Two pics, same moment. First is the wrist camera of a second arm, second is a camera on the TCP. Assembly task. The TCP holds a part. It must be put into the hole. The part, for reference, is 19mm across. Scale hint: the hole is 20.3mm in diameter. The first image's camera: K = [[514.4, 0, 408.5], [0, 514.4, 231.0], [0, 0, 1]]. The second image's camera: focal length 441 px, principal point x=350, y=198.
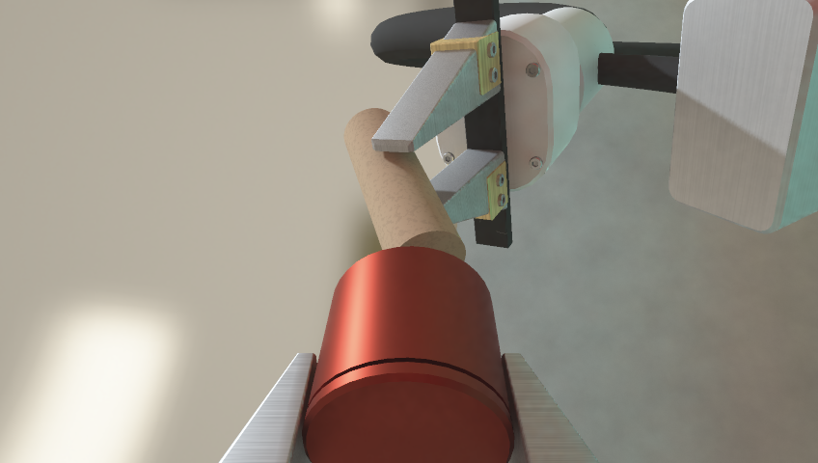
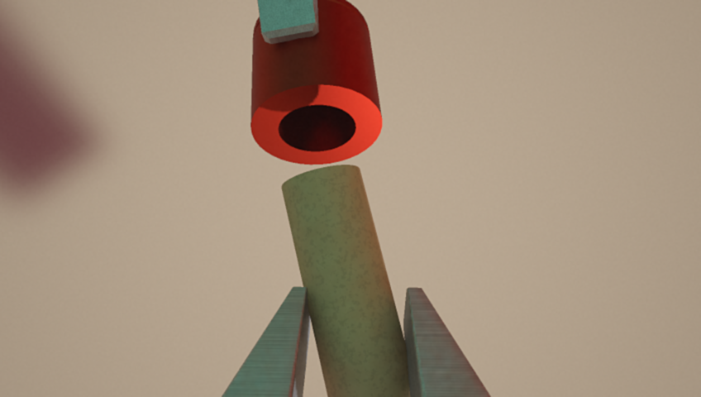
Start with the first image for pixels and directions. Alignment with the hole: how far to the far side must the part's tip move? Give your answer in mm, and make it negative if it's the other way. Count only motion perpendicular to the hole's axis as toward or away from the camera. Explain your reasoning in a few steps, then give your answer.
The first image: leading end at x=428, y=261, hole at x=411, y=312
The second image: leading end at x=321, y=179, hole at x=317, y=130
Let g be the gap along the axis, d the offset away from the first image's camera, and s the offset to the right in the first image
s ≈ 3.6 mm
In the first image it looks 12.0 mm out along the axis: 0.67 g - 0.74 d + 0.02 s = 12.0
In the second image it looks 11.5 mm out along the axis: 0.8 g + 0.11 d - 0.58 s = 11.5
Solving: g = 17.1 mm, d = -0.7 mm
So: 0.7
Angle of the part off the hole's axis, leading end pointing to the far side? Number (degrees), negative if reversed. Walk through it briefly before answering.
Leading end at x=428, y=261
50 mm back along its center line: x=381, y=155
If it were straight, that would be at x=427, y=169
The difference has a component of 17.0 px to the near side
At about 2.88 px/mm, that's 17.0 / 2.88 = 5.9 mm
Its rear end leans asin(5.9 / 50) = 7° that way, so its leading end points to the far side
So: 7
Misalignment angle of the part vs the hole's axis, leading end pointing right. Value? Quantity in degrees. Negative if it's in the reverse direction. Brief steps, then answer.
Leading end at x=428, y=261
50 mm back along its center line: x=381, y=155
If it were straight, that would be at x=427, y=169
The difference has a component of 45.5 px left
At about 3.16 px/mm, that's 45.5 / 3.16 = 14.4 mm
Its rear end leans asin(14.4 / 50) = 17° that way, so its leading end points right
So: 17
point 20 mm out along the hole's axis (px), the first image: x=413, y=257
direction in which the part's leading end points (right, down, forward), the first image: [0.26, 0.62, -0.74]
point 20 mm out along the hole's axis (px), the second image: x=321, y=197
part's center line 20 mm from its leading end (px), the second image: x=341, y=262
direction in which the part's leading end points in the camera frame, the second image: [-0.24, -0.95, 0.19]
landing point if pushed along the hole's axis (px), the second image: x=317, y=121
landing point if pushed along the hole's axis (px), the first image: x=428, y=309
